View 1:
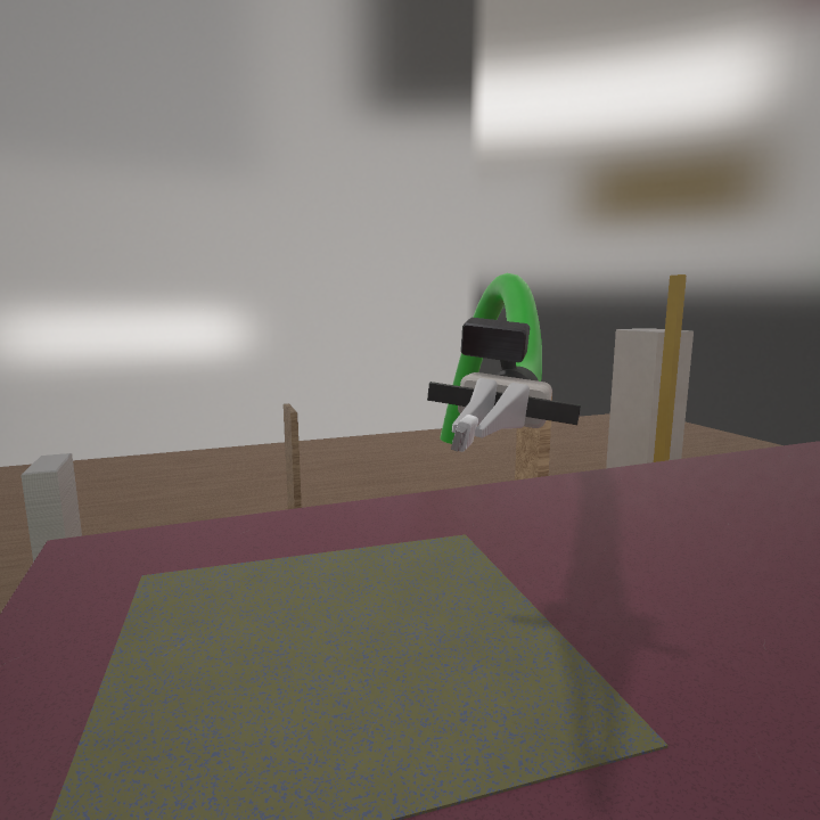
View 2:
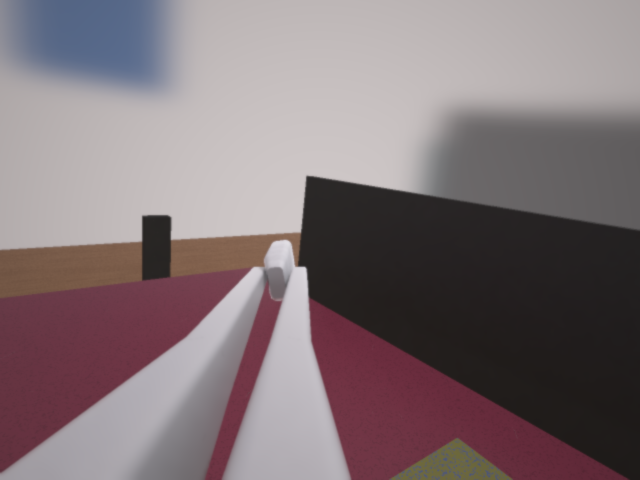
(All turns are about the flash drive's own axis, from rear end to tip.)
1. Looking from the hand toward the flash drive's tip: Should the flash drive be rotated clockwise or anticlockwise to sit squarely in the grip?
clockwise
